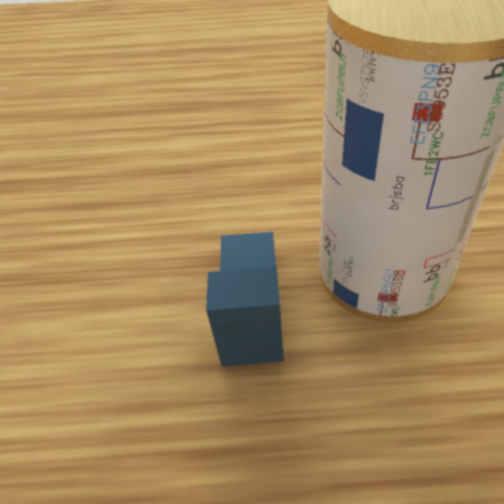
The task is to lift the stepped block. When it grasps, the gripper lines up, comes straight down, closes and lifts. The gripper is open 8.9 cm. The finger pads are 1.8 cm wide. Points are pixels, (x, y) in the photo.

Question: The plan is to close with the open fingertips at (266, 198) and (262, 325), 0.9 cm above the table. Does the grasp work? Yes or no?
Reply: No
